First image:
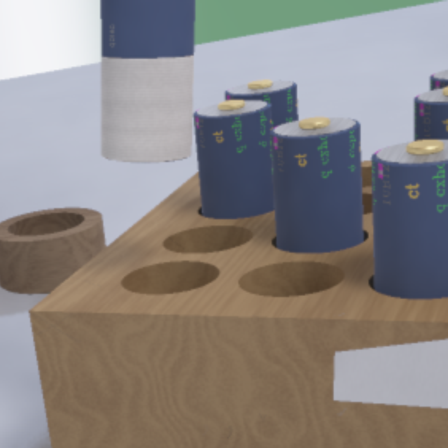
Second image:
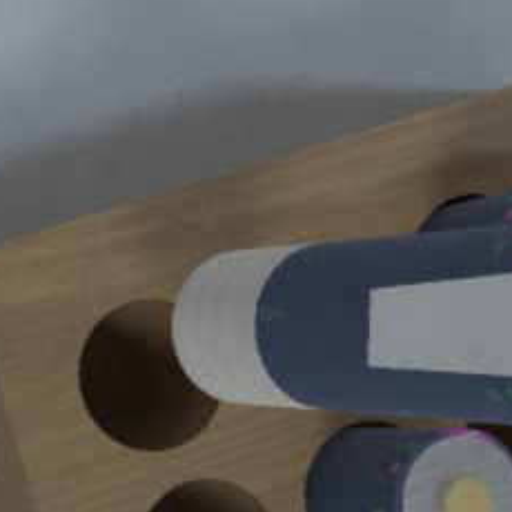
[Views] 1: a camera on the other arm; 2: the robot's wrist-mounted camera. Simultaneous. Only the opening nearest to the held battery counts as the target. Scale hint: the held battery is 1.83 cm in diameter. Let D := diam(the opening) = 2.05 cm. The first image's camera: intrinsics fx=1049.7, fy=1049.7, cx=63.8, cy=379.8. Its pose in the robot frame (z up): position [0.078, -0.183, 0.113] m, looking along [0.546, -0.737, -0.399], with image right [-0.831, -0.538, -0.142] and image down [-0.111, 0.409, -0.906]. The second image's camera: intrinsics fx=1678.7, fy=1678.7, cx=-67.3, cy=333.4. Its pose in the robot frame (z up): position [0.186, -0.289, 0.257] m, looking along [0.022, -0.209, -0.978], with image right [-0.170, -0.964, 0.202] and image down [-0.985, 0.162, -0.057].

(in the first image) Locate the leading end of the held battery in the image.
(146, 156)
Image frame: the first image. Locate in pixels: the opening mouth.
(170, 277)
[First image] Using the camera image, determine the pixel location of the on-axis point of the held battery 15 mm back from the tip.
(146, 79)
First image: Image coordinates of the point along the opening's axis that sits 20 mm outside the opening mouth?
(159, 182)
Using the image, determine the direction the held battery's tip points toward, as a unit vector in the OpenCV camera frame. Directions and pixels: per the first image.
[0.02, 0.93, 0.35]
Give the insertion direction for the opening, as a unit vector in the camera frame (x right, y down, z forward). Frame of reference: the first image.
[0.14, 0.91, 0.40]
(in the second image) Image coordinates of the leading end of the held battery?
(239, 326)
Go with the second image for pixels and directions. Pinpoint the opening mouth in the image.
(151, 375)
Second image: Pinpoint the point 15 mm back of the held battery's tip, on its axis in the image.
(305, 326)
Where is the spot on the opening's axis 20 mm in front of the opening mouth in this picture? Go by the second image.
(205, 369)
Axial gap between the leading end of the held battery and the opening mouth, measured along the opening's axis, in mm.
24.4 mm
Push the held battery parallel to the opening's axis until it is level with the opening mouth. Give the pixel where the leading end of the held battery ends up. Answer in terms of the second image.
(170, 338)
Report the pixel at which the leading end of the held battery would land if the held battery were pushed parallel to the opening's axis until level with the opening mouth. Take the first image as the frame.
(158, 270)
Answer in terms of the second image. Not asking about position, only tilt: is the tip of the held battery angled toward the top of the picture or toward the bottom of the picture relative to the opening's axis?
up
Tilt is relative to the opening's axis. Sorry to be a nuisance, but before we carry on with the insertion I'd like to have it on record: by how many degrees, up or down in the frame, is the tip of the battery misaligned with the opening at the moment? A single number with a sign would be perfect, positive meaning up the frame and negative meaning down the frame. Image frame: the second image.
+4°
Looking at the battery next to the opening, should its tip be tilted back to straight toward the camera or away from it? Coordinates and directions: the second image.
Its tip should be tilted back away from the camera.
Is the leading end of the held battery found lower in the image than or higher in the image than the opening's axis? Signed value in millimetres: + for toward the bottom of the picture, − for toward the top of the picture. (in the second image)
-4.6
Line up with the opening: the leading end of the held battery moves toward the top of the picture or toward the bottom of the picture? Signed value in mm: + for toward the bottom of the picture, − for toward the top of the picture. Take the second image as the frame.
4.6
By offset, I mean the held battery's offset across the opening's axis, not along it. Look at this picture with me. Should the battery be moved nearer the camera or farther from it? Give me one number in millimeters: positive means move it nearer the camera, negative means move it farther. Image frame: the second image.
+3.2 mm
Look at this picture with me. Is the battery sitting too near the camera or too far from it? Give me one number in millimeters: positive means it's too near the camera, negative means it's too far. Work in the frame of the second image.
-3.2 mm
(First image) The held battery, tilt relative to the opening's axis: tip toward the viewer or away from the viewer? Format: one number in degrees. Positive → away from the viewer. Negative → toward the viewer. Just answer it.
-3
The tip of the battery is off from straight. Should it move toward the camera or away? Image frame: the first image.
away
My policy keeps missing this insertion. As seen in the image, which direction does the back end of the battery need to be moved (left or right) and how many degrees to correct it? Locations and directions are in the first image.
Left, 7 degrees
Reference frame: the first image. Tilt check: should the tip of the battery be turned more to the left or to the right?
right
